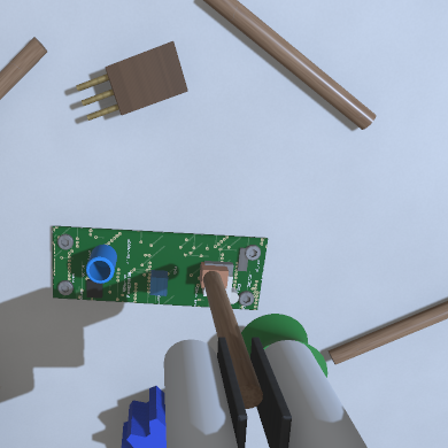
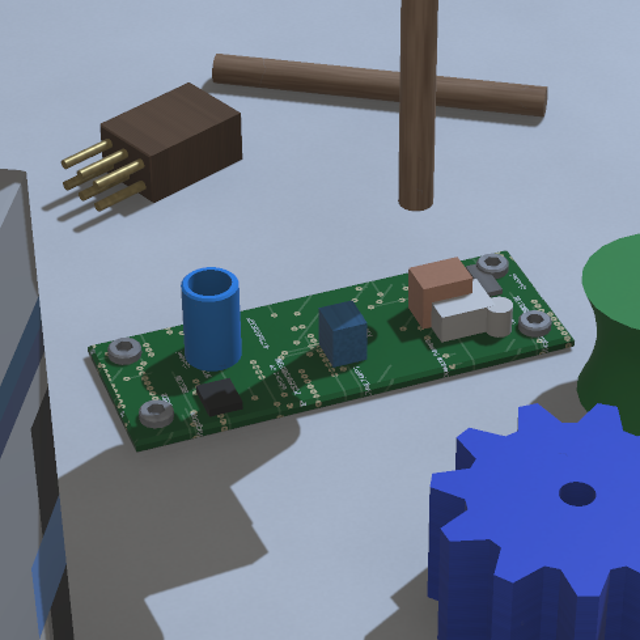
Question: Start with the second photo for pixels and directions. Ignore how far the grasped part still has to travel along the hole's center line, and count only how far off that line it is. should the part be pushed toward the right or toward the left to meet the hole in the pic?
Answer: toward the left
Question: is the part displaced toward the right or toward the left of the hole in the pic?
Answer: toward the right
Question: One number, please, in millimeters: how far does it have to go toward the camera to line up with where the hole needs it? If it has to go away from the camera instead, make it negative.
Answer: +15 mm
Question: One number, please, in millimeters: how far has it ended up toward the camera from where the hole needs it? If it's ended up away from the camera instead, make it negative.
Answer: -15 mm
